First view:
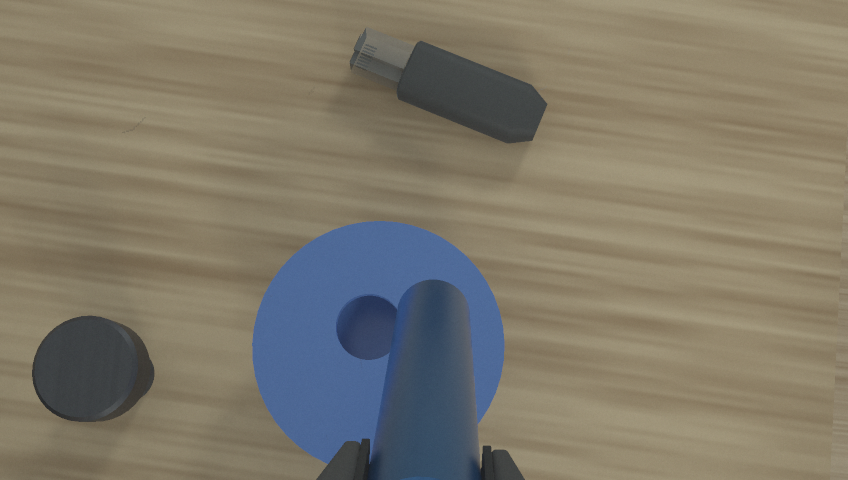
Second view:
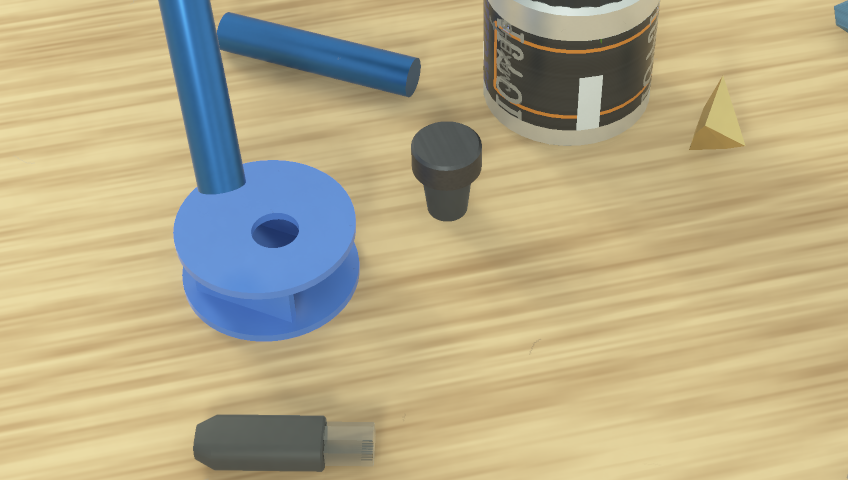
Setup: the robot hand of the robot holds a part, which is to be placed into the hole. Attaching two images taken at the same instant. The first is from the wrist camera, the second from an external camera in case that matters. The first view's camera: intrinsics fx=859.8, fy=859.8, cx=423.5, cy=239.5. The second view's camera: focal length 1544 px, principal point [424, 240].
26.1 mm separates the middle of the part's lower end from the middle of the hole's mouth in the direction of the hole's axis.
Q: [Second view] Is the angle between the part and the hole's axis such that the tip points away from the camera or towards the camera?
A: Towards

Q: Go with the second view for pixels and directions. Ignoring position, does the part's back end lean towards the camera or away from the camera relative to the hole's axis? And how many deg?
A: Away, 26°

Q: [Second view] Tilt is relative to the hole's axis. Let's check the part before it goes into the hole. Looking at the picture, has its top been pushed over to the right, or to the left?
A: Left

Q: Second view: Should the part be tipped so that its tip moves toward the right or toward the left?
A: Its tip should move toward the left.

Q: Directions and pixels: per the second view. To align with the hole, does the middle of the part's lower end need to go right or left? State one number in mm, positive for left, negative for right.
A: -14.4

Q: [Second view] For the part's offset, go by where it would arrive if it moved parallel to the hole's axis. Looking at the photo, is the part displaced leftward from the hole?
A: Yes

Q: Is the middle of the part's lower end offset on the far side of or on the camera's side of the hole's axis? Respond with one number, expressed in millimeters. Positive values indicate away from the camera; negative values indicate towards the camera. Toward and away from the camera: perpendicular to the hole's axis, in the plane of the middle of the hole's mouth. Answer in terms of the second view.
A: -2.4

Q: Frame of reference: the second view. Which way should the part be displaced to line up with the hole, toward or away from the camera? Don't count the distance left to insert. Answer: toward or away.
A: away

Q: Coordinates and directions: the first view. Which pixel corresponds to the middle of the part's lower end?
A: [433, 314]

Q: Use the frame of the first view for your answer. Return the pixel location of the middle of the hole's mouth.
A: [368, 326]

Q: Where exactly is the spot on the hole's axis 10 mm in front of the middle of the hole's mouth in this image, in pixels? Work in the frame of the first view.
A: [366, 321]

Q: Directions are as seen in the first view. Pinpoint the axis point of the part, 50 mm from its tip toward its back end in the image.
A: [427, 424]

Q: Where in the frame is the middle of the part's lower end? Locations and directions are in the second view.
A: [222, 185]

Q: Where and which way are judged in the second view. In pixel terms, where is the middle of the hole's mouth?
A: [275, 230]

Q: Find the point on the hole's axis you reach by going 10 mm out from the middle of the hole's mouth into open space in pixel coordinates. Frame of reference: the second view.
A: [272, 209]

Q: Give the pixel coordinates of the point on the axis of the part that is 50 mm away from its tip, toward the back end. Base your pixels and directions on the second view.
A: [190, 29]

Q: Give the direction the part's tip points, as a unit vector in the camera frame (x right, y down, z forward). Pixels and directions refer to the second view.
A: [0.14, 0.92, 0.36]

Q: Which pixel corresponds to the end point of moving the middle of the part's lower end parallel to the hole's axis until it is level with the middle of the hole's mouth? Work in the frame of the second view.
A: [231, 242]

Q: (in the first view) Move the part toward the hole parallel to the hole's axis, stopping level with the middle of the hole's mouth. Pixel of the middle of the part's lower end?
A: [430, 327]
